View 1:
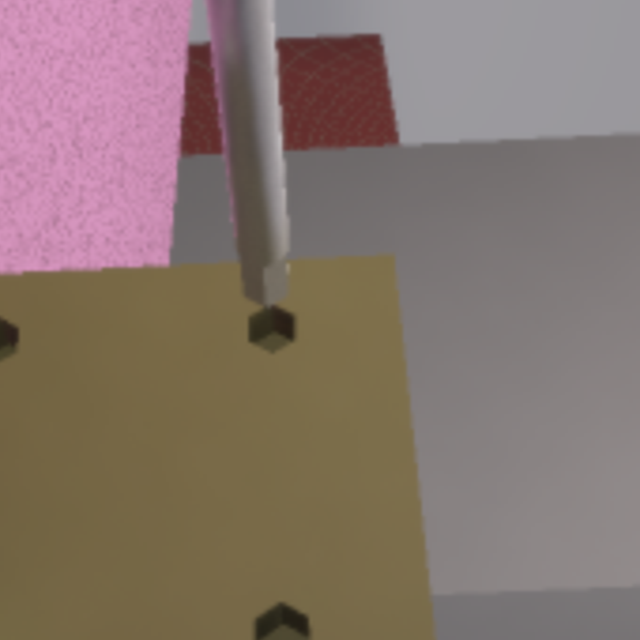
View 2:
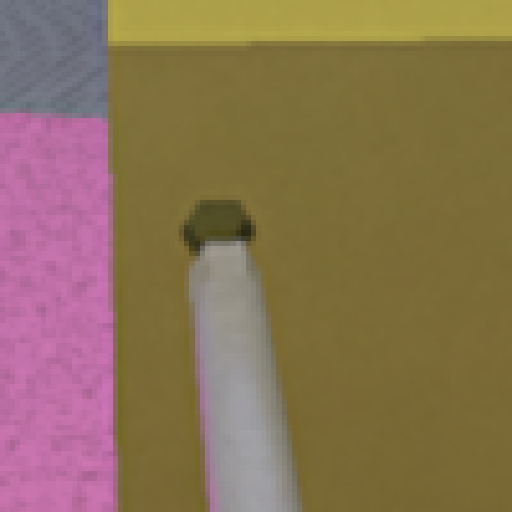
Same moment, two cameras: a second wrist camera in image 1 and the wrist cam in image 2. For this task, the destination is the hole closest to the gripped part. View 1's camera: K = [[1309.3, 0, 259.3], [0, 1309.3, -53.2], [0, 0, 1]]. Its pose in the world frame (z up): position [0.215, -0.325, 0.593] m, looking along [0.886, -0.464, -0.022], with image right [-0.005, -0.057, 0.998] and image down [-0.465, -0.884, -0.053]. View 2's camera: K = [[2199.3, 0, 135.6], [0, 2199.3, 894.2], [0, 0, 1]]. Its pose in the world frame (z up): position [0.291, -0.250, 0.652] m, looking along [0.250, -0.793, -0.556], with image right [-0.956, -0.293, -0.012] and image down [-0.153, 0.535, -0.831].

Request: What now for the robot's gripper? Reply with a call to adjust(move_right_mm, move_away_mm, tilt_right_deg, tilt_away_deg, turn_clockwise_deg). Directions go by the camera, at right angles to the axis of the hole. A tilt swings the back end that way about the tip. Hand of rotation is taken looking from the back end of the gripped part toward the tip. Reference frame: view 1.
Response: adjust(0.3, 0.0, 0, 0, 0)
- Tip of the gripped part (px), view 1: (266, 286)
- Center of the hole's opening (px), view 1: (272, 328)
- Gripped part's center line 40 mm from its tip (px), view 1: (247, 87)
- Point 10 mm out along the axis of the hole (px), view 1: (268, 288)
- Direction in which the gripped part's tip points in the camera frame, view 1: [0.05, 0.70, 0.71]
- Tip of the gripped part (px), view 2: (223, 271)
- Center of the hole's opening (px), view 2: (218, 232)
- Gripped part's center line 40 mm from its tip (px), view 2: (246, 443)
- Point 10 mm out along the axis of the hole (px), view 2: (223, 266)
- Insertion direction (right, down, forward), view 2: [-0.01, -0.56, 0.83]
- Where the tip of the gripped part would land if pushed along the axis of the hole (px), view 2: (219, 235)
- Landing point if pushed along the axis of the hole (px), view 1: (270, 328)
